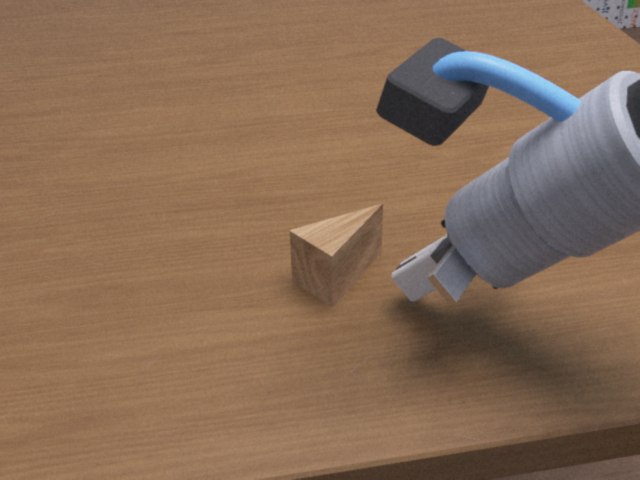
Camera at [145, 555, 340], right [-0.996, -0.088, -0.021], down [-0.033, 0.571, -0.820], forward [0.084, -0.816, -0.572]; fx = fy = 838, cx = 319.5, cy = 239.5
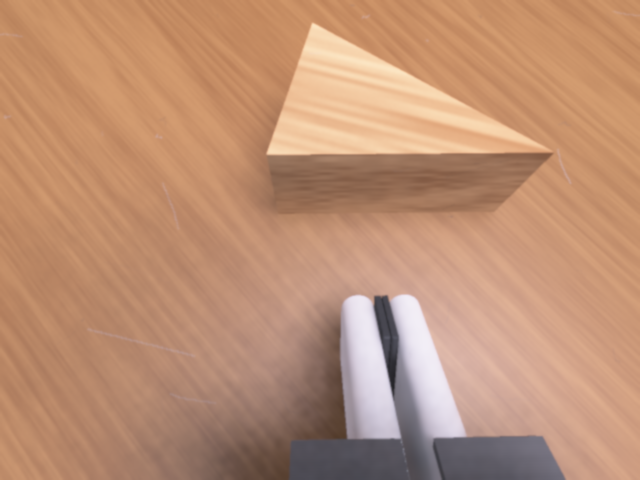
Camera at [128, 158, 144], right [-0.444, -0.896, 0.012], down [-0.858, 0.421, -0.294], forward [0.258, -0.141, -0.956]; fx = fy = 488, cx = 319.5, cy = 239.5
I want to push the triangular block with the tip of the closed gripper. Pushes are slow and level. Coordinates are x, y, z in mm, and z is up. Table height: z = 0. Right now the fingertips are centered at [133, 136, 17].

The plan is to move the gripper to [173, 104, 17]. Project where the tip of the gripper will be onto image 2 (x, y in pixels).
[412, 157]

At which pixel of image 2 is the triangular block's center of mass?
[367, 146]

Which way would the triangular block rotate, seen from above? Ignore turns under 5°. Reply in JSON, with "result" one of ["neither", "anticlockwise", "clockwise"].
{"result": "anticlockwise"}
